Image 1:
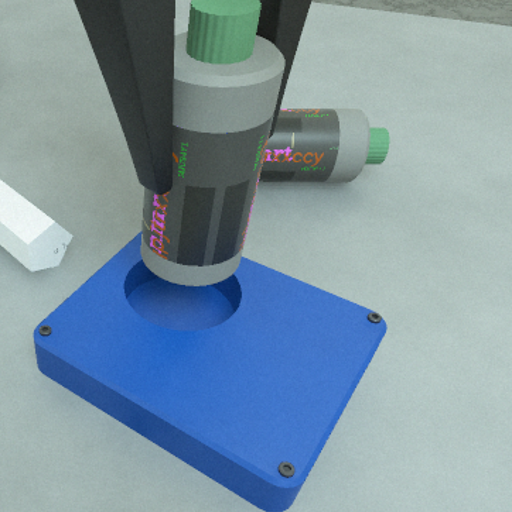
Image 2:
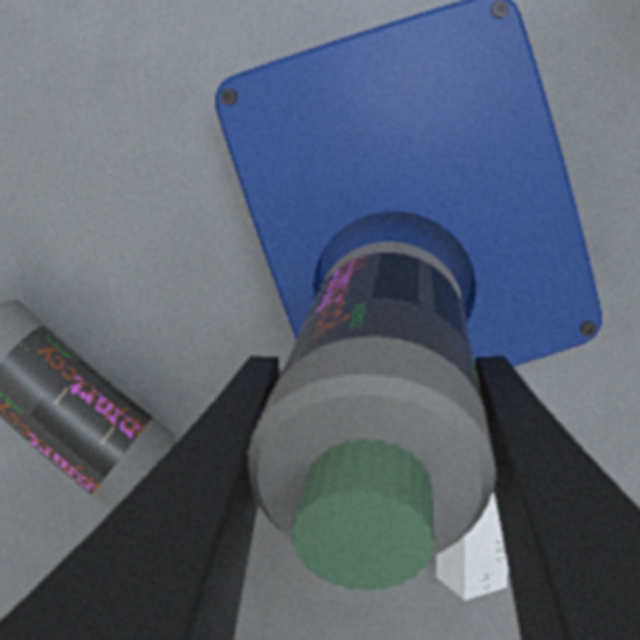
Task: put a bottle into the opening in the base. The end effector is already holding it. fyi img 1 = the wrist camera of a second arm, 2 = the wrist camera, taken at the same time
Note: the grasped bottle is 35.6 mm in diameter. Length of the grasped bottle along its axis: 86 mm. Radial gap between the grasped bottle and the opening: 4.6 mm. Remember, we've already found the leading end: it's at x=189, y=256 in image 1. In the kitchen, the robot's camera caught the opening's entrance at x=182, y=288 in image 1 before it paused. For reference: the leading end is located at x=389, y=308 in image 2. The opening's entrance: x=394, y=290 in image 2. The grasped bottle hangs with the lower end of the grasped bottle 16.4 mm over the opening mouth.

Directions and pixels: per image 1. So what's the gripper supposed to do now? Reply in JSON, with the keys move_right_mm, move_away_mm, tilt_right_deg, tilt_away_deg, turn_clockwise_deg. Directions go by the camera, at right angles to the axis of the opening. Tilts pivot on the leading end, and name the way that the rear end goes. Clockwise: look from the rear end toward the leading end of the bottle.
{"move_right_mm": -1.1, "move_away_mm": 0.3, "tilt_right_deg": 0, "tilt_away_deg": 0, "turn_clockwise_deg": 0}
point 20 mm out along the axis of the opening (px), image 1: x=187, y=248
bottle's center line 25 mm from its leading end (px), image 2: x=385, y=350
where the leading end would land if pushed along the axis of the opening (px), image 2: x=392, y=287
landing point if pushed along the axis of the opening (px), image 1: x=185, y=288
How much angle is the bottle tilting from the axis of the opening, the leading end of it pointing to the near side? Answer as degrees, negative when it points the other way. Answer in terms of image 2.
0
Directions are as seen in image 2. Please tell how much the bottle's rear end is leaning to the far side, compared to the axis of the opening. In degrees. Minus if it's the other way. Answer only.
0
